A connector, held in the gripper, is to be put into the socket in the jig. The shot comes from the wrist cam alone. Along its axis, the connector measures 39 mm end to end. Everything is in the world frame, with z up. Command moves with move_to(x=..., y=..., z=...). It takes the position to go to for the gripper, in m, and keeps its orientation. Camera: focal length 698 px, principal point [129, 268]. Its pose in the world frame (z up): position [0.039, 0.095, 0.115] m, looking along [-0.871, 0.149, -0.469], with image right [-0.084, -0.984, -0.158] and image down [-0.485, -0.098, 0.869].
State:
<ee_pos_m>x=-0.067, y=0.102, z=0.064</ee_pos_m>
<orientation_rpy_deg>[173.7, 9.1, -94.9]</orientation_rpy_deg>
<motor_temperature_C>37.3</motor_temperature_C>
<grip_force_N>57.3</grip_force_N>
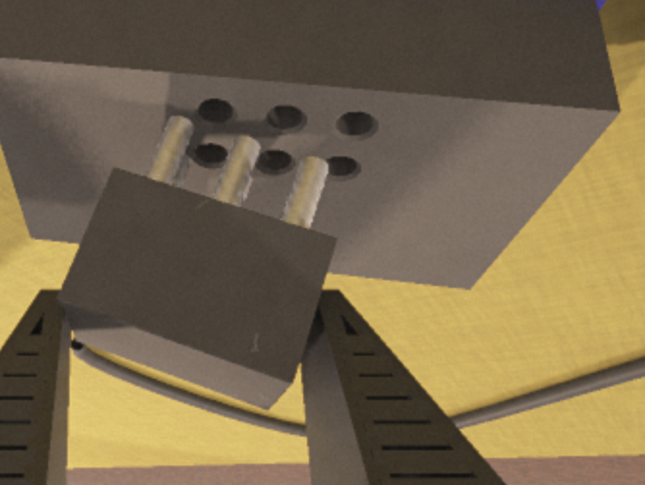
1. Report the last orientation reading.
[173.7, 9.1, -94.9]
